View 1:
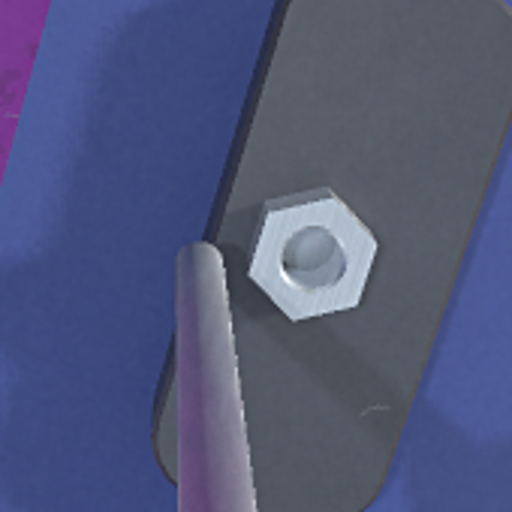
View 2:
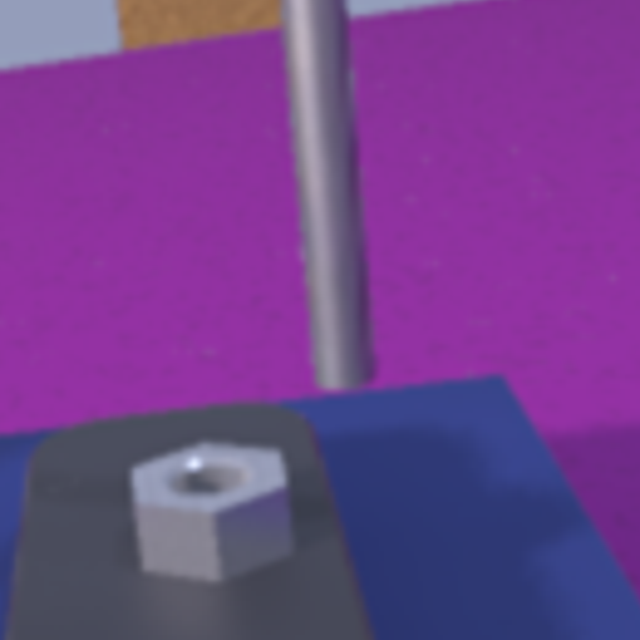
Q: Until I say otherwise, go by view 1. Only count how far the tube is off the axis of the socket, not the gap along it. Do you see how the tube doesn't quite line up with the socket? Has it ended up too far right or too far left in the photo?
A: It's ended up too far left.
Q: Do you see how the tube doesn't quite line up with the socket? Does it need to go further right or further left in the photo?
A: It needs to go further right.
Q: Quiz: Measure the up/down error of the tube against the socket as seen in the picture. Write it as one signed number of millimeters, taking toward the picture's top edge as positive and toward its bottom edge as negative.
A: +1 mm
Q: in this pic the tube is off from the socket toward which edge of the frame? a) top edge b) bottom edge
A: a
